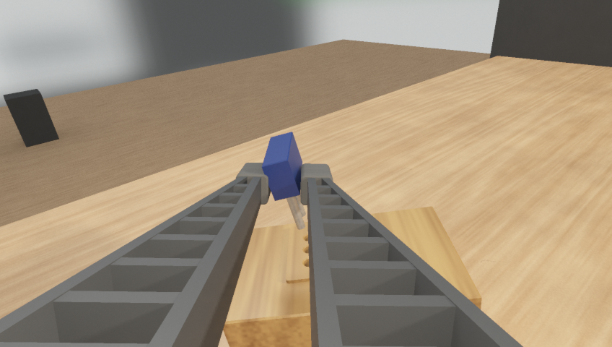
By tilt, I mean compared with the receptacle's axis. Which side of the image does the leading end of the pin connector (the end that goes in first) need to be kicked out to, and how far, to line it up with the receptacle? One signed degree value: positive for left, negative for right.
7°
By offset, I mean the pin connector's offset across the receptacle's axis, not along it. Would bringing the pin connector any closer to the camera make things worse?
Yes
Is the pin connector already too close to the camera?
Yes
